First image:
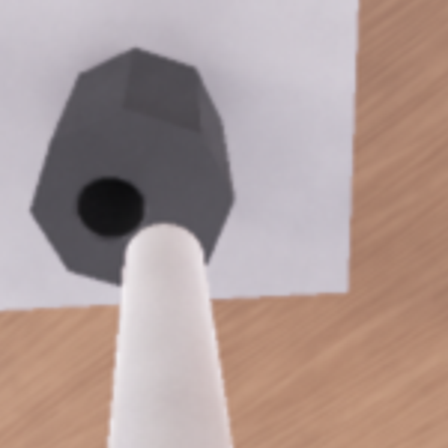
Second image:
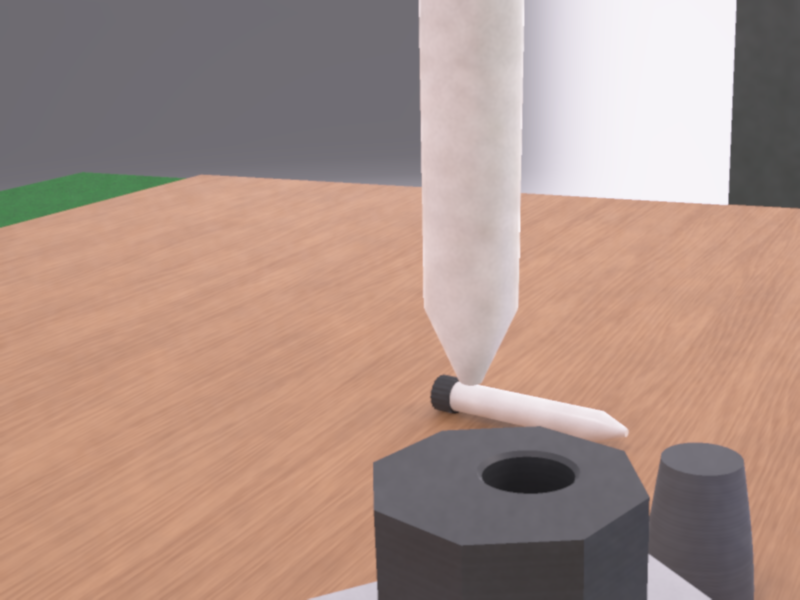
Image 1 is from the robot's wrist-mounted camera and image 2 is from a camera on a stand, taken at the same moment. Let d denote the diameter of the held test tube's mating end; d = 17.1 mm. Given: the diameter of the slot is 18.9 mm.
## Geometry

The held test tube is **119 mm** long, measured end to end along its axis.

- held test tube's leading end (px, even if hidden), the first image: [163, 233]
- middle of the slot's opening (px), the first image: [110, 209]
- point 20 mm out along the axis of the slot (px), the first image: [104, 247]
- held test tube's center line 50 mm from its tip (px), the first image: [167, 344]
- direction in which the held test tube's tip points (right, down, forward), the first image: [-0.03, -0.28, 0.96]
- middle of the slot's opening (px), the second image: [528, 471]
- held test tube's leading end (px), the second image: [470, 380]
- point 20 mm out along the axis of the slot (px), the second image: [527, 377]
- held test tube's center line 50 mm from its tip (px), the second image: [471, 118]
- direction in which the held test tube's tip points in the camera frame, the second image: [0.02, 0.92, 0.39]
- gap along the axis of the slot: 23.9 mm
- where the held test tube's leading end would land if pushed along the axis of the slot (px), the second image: [473, 497]
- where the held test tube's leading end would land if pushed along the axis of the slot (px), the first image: [164, 189]
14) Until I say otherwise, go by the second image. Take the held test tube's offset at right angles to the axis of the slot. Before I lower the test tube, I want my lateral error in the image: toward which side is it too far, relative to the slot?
The left.
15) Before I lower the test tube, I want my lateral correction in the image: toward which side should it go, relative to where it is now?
The right.
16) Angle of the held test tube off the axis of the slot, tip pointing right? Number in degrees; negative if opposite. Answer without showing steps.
-1
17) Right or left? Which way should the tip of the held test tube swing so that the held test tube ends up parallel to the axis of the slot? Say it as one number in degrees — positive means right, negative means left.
1
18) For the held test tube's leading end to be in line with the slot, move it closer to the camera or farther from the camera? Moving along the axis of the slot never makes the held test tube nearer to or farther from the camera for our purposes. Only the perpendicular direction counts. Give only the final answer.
farther
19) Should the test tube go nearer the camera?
No
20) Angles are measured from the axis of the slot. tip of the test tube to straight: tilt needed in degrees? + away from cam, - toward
-7°
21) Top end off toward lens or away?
toward
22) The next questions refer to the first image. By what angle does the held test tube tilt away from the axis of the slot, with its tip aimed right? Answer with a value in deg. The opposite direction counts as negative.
-1
